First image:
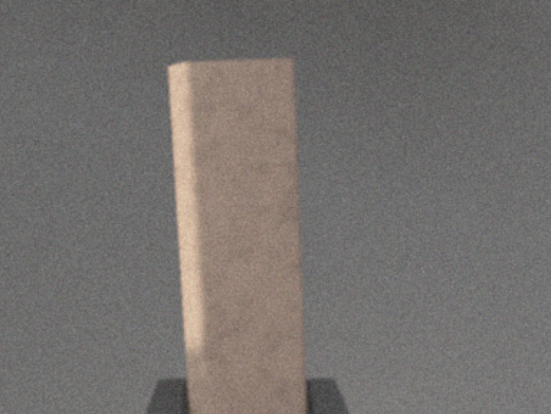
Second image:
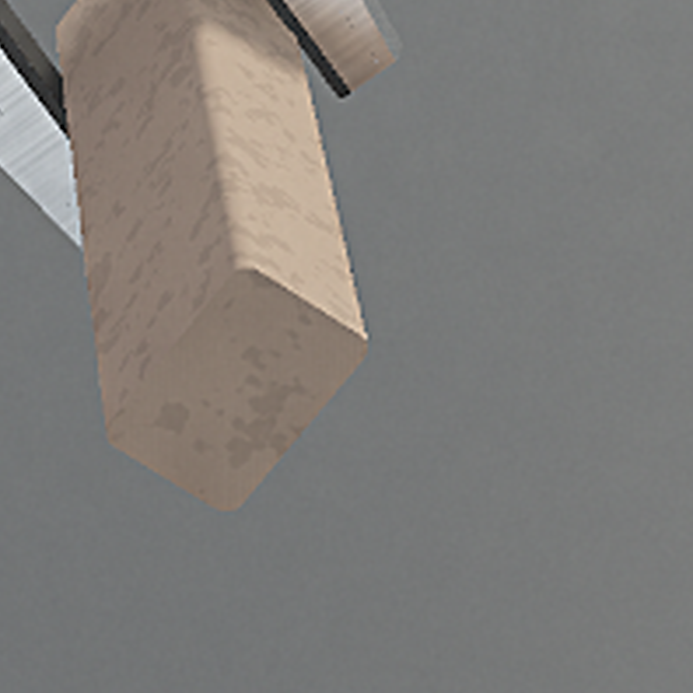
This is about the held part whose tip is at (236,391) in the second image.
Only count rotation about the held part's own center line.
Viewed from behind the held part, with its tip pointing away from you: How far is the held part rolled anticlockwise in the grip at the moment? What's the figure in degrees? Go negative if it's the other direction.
-15.6

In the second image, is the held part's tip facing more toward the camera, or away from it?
toward

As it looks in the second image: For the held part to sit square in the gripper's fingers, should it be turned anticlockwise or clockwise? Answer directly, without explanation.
clockwise

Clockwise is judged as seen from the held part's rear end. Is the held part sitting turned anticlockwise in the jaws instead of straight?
no

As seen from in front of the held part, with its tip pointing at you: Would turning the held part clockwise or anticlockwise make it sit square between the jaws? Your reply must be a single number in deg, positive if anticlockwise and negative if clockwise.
-15.6
